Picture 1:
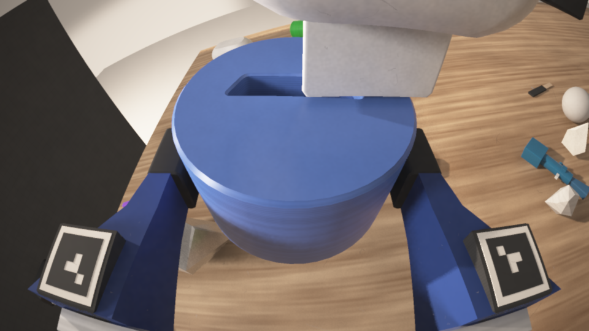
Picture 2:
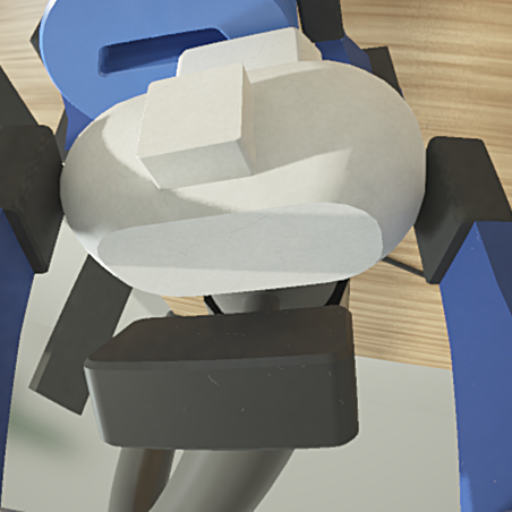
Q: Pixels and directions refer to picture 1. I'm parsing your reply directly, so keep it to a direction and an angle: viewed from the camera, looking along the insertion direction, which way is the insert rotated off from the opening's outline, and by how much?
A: counterclockwise 6°

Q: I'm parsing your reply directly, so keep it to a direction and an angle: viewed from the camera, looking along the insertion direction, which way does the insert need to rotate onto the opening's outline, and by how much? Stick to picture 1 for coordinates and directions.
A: clockwise 6°

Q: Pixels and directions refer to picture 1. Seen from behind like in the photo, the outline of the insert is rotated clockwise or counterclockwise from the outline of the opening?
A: counterclockwise

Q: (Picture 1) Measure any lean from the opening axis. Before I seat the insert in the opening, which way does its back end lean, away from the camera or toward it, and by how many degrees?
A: Away from the camera, by 2 degrees.

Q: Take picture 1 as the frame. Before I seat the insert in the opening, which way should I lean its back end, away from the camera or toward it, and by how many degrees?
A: Toward the camera, by 2 degrees.

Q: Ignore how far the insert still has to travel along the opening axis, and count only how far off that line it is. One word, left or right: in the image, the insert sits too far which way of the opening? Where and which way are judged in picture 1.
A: right

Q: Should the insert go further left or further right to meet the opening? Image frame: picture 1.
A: left
